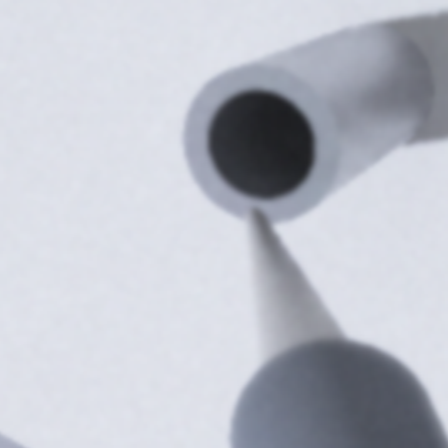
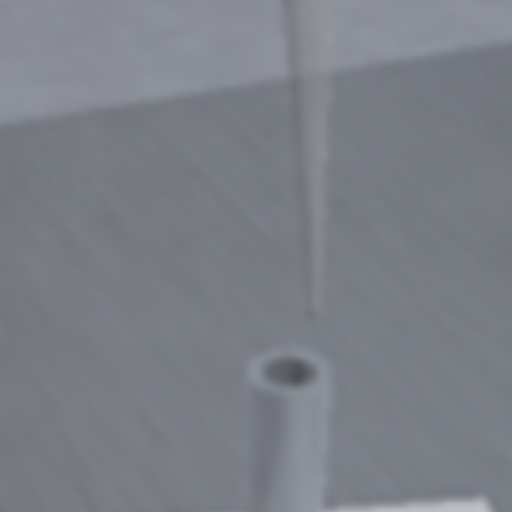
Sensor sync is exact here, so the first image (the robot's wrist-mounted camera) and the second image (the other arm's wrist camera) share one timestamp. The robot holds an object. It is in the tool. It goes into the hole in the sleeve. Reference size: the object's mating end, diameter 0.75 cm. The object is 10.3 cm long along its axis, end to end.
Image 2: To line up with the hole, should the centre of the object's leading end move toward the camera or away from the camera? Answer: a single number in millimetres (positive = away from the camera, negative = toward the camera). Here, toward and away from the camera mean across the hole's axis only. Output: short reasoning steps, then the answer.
Tip at [313, 314], hole at [289, 371]
Gap along the axis ≈ 7.1 mm
Pushed straight in, it lands at [311, 359]
Its miss has a component of 12.7 px away from the camera
Scale that way ≈ 3.77 px/mm
Offset = 12.7 / 3.77 = 3.4 mm
=> -3.4
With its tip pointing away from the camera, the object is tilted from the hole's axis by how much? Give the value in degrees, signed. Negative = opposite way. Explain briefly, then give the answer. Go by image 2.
If it were straight, the object would be seen about 61° from end-on
It's seen about 77° from end-on
Its tail end leans 77 - 61 = 16° away from the camera, so its tip points toward the camera
=> -16
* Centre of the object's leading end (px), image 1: [255, 217]
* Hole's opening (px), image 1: [261, 145]
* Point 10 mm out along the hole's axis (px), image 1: [236, 158]
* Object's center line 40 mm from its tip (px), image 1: [317, 389]
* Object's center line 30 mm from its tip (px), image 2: [309, 81]
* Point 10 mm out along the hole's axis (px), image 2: [292, 306]
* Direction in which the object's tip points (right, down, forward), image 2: [0.05, 0.92, 0.39]
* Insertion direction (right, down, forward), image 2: [-0.01, 0.77, 0.64]
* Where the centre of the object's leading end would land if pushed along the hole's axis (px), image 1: [272, 206]
